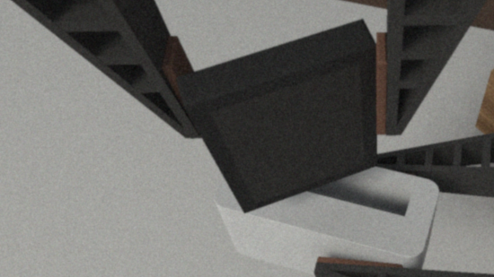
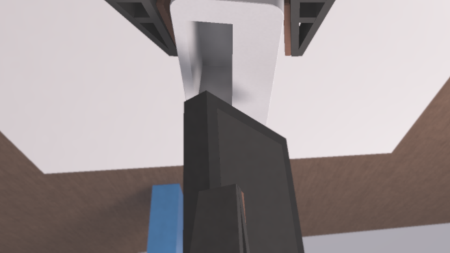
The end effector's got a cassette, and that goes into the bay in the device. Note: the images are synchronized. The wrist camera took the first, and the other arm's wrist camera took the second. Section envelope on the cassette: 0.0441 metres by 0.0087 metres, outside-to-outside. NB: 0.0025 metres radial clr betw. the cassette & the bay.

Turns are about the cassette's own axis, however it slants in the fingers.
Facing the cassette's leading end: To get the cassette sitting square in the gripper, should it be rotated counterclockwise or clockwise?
counterclockwise
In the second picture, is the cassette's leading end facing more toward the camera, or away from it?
away
